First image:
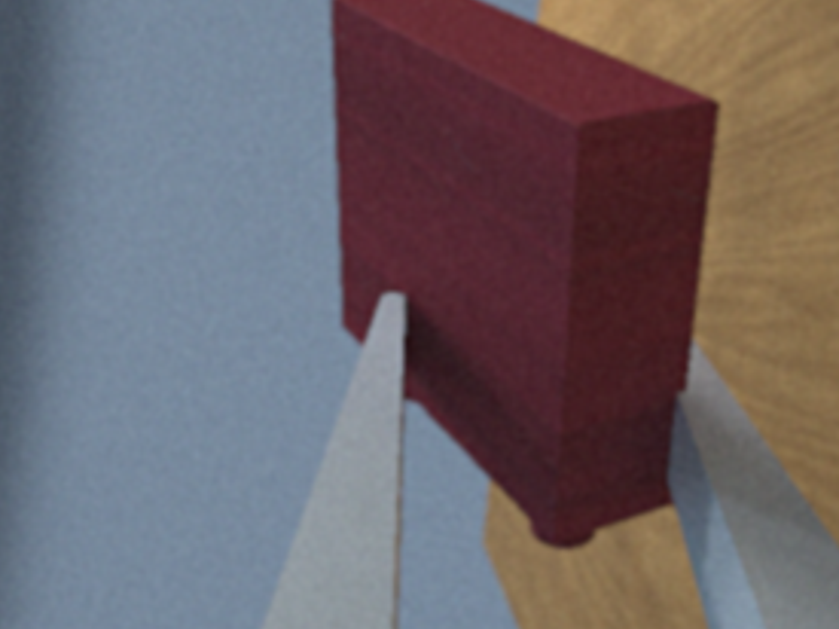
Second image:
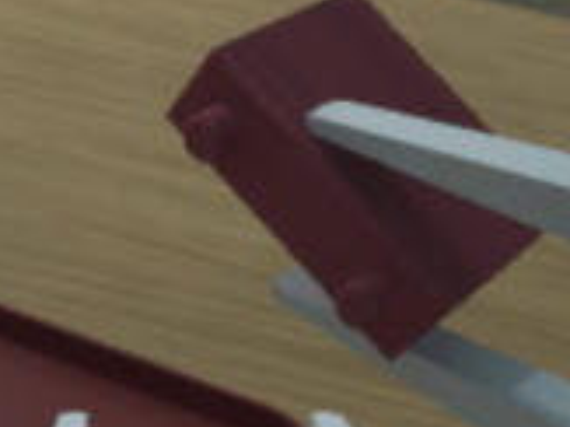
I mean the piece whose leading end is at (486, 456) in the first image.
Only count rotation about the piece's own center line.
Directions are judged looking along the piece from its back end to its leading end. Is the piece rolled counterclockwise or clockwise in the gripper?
Counterclockwise
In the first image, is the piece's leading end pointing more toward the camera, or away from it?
Away
